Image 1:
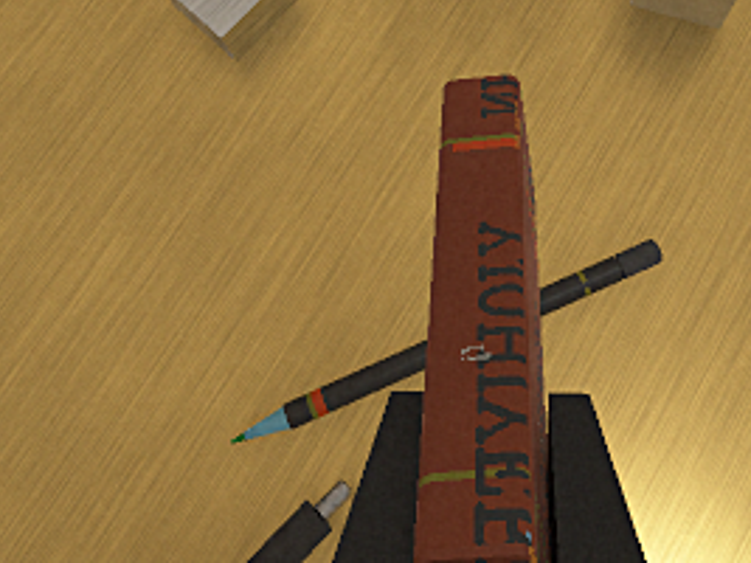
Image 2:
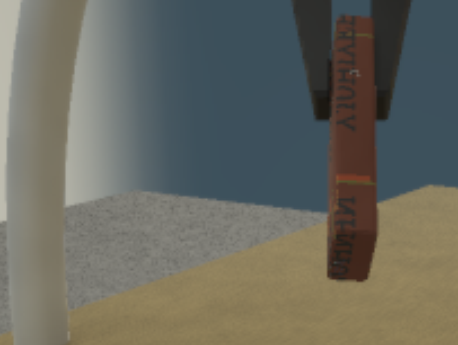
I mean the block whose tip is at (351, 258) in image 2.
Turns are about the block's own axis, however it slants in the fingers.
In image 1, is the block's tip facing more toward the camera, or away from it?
Away
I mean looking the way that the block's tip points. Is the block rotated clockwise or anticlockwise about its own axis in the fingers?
Anticlockwise
